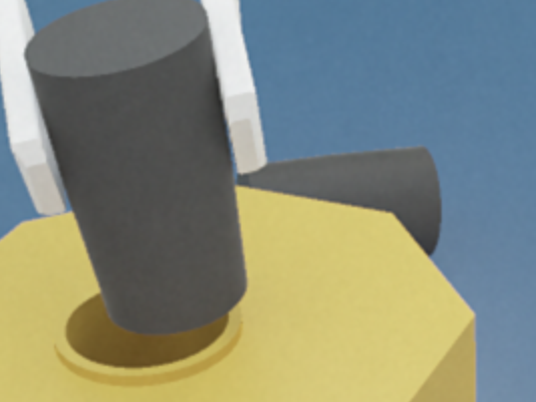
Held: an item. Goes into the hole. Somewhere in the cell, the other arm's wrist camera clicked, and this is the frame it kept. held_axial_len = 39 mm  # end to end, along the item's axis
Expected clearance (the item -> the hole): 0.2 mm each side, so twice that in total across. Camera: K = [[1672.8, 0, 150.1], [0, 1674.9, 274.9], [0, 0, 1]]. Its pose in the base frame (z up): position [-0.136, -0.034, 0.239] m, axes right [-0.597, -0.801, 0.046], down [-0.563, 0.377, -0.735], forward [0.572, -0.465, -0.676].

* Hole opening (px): (146, 322)
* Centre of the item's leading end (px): (177, 293)
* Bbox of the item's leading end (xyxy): [106, 255, 248, 334]
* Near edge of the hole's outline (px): (151, 367)
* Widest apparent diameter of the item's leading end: 143 px
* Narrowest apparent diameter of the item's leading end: 74 px
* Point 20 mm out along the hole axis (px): (129, 193)
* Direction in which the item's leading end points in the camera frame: [0.21, 0.84, 0.50]
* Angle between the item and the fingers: 59°
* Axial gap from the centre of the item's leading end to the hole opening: 3.1 mm
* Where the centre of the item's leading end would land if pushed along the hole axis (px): (179, 313)
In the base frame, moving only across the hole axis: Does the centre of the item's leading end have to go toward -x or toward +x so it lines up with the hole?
+x
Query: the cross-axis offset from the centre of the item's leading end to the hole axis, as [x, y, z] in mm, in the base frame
[1.4, 4.6, -0.4]
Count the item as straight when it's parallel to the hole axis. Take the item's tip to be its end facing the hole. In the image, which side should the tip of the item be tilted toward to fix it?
Left
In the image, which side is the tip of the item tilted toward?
Right
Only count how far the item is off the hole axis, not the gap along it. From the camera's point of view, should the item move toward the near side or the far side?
Toward the near side.
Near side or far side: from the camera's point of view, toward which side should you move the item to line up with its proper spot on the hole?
Near side
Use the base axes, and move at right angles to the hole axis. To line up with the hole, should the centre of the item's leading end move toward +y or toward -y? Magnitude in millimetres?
+y, 4.6 mm
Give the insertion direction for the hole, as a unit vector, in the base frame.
[-0.26, 0.00, -0.97]
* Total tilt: 6°
